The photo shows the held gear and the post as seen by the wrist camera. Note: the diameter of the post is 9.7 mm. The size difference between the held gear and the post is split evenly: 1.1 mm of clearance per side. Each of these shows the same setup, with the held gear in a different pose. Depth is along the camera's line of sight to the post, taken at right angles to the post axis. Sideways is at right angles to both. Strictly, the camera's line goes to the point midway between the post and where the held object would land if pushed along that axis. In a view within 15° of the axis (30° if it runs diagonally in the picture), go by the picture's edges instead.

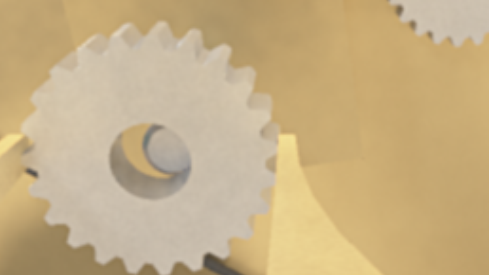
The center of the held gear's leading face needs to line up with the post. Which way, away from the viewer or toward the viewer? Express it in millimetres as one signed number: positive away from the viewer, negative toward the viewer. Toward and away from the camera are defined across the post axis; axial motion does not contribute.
0.4
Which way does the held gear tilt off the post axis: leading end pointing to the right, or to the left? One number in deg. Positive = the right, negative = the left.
0
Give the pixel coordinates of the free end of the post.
(171, 149)
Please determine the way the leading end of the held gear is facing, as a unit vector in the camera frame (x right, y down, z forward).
[0.00, -0.37, 0.93]

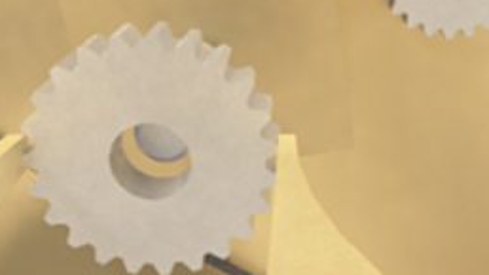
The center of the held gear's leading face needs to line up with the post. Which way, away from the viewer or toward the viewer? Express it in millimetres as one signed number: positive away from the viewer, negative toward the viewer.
0.0
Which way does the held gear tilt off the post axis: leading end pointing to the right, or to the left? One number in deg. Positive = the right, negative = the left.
0
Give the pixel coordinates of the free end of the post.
(162, 136)
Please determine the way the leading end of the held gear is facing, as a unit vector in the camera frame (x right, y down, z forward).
[0.00, -0.37, 0.93]

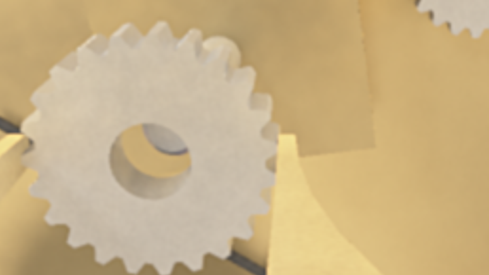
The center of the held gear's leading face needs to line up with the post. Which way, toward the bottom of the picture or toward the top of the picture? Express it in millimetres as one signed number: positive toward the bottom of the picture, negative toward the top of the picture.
-1.3
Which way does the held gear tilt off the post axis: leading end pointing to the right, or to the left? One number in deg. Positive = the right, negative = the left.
-4
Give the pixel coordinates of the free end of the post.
(170, 129)
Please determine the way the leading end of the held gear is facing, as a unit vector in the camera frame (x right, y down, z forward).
[0.00, -0.37, 0.93]
